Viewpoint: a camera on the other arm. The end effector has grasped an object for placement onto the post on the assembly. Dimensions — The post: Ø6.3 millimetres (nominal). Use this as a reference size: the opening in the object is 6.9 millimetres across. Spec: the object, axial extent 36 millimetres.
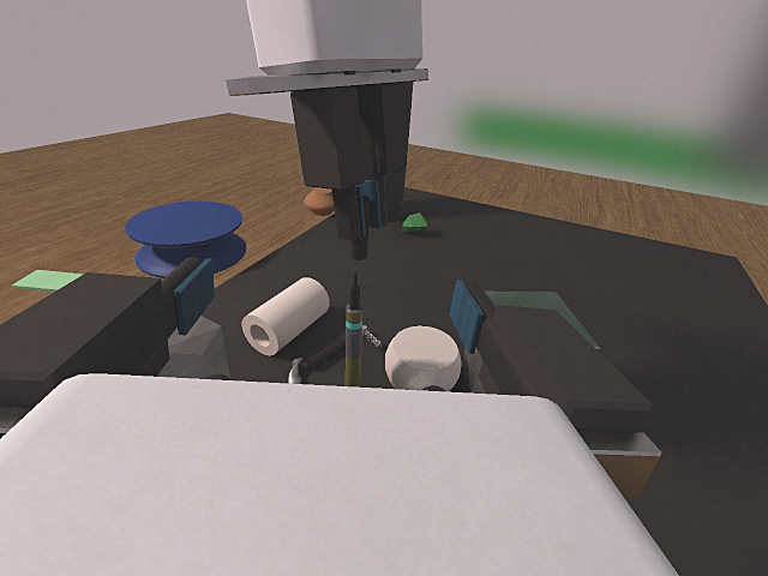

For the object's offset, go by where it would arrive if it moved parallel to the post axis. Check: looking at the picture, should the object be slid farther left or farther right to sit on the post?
Farther left
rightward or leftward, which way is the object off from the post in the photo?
rightward
